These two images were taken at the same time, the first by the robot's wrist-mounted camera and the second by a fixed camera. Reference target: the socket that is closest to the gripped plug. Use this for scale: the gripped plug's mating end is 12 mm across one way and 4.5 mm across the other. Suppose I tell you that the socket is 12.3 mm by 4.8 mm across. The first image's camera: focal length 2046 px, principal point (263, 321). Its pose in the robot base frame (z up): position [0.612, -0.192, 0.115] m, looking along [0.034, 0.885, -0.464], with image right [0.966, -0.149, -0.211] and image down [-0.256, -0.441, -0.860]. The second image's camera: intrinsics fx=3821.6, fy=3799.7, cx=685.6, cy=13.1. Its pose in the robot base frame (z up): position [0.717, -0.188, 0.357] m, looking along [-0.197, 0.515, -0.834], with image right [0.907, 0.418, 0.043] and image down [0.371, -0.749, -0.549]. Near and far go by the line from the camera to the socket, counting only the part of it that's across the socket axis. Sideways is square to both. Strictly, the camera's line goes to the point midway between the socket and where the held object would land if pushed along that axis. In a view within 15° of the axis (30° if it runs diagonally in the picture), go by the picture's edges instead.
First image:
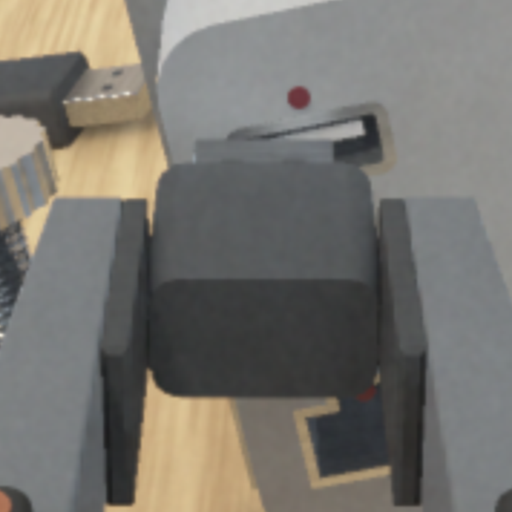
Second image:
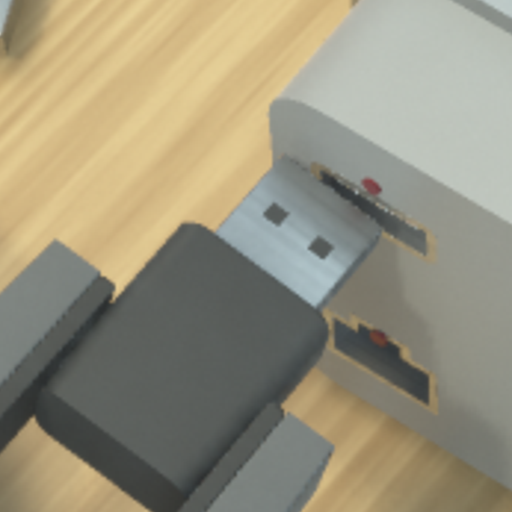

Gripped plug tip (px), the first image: (263, 162)
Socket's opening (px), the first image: (310, 151)
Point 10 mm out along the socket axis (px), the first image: (314, 199)
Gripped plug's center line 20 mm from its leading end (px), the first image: (263, 259)
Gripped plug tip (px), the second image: (330, 198)
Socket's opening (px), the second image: (374, 213)
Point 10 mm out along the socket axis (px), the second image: (311, 289)
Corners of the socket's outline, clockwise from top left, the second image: (320, 168), (426, 232), (427, 257), (322, 194)
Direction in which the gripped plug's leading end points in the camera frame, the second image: [0.54, -0.67, 0.51]
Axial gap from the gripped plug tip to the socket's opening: 1.2 mm
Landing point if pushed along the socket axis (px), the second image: (338, 189)
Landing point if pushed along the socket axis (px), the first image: (263, 157)
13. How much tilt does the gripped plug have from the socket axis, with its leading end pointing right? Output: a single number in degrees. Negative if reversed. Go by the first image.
0
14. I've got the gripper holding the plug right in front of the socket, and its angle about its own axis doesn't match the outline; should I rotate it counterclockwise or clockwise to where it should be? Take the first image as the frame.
Rotate it 12° counterclockwise.
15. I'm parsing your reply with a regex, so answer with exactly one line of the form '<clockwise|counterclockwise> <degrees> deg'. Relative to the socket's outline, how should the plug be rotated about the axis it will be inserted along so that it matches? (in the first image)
counterclockwise 12 deg
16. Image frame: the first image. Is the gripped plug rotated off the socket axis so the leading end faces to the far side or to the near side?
Far side
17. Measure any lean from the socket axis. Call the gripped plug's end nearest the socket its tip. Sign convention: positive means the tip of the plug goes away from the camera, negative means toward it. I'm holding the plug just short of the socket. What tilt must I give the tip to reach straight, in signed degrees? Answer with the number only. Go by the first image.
-2
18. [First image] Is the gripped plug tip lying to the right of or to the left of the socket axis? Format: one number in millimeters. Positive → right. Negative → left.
-4.1
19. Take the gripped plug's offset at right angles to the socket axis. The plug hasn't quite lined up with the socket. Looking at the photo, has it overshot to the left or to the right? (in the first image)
It has overshot to the left.
